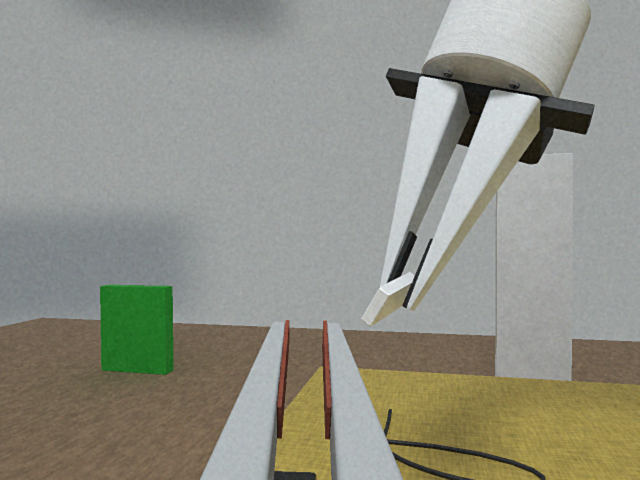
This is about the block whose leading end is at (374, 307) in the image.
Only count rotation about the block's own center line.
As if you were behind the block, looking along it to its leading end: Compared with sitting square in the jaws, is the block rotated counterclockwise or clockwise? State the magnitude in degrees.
Counterclockwise, 14°

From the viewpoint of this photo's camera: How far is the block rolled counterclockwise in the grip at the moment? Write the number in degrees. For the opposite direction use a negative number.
-14

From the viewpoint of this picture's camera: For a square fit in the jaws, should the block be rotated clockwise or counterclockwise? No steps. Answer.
Counterclockwise

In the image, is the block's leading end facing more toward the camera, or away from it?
Toward

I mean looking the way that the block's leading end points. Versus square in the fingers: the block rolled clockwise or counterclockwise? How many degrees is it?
Counterclockwise, 14°
